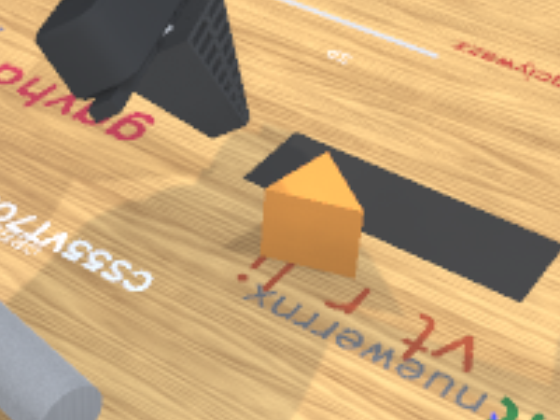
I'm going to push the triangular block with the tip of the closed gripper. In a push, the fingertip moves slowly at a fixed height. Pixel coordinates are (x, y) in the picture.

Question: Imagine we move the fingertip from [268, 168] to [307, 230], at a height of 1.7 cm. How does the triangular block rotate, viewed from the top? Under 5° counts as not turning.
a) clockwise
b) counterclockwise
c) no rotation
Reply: b
